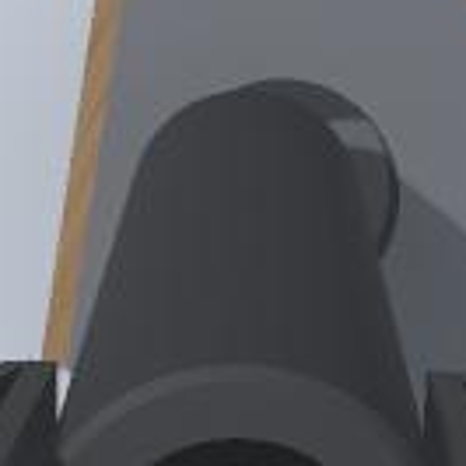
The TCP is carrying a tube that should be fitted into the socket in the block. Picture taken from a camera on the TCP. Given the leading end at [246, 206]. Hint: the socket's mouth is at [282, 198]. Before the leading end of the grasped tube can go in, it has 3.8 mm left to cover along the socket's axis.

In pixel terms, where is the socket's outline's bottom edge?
[283, 314]

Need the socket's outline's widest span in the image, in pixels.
236

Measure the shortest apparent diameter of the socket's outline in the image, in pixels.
232

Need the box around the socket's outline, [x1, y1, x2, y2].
[165, 78, 399, 314]

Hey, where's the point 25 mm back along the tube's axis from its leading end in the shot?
[245, 255]

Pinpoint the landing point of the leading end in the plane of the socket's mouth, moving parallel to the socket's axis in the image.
[246, 203]

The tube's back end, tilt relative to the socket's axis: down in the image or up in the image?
Down

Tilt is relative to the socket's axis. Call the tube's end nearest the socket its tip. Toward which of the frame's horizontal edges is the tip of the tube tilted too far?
Toward the top edge

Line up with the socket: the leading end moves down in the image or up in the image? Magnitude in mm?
0.6 mm up
